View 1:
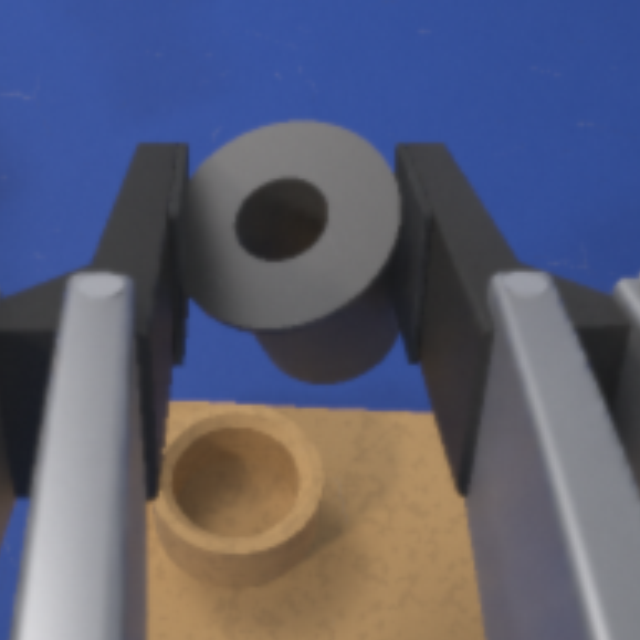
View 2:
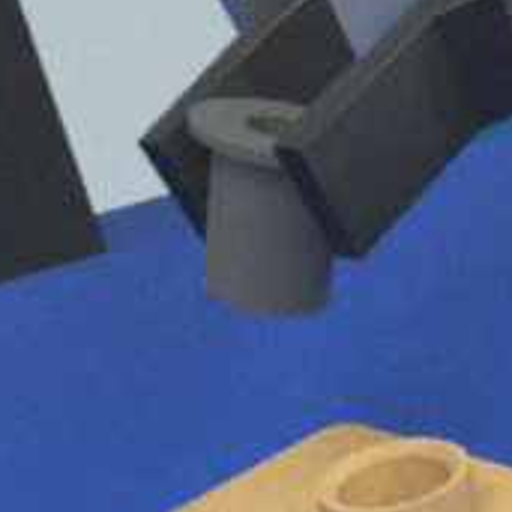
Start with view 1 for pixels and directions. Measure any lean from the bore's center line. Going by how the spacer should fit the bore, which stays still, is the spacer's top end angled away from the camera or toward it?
The top end is angled 13 degrees toward the camera.
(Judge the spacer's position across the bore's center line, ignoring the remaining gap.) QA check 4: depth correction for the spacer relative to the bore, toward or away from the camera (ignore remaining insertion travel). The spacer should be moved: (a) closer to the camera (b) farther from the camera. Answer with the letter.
a
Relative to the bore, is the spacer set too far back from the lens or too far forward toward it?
Too far back from the lens, 7.3 mm.
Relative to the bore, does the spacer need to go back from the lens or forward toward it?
Forward toward the lens, 7.3 mm.
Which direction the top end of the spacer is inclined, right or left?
It is inclined to the left.
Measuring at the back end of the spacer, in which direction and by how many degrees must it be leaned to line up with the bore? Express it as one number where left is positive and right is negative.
-16°
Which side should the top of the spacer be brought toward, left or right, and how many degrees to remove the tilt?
Right, 16°
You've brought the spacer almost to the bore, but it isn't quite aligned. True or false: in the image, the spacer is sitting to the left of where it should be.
False
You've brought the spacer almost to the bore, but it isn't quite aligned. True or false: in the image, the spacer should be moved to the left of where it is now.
True
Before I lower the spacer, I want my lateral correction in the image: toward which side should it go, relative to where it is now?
The left.
